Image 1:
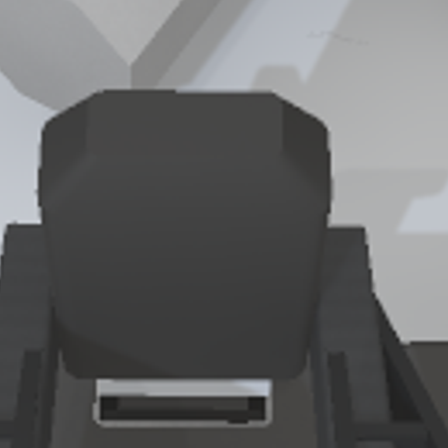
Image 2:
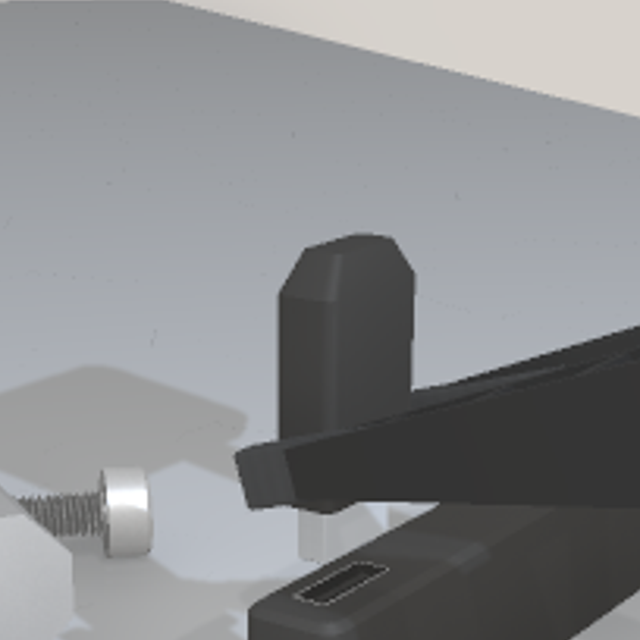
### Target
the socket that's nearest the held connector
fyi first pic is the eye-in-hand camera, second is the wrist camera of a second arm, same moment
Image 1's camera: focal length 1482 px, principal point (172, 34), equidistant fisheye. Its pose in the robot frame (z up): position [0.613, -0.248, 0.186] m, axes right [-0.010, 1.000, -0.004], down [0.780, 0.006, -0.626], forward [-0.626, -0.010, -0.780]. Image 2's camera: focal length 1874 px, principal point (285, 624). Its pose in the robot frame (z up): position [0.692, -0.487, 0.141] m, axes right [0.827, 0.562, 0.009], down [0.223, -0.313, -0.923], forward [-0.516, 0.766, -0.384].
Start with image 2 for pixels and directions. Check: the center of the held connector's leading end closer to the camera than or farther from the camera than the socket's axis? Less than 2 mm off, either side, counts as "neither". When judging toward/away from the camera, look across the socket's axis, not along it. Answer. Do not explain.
neither
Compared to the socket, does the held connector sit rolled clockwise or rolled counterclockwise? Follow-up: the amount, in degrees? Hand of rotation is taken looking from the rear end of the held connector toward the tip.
0 degrees
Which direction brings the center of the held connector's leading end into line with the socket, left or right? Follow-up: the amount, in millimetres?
0.0 mm
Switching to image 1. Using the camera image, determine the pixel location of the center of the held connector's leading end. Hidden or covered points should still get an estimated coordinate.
(184, 375)
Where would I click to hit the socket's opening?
(183, 400)
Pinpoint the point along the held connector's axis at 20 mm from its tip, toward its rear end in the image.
(184, 288)
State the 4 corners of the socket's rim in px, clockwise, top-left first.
(99, 376), (266, 377), (268, 423), (98, 422)
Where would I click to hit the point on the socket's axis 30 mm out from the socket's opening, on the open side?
(183, 270)
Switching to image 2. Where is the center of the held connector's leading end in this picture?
(343, 544)
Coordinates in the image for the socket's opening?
(342, 582)
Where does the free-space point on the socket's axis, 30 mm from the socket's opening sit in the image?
(346, 402)
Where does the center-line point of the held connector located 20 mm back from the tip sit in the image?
(345, 424)
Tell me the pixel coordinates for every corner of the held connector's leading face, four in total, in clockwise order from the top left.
(297, 558), (360, 525), (387, 532), (324, 565)
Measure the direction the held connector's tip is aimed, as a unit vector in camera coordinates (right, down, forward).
[-0.01, 0.92, 0.39]
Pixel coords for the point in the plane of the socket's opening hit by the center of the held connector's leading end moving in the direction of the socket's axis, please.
(342, 582)
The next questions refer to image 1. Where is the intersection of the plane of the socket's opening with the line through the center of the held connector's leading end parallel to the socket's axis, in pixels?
(184, 399)
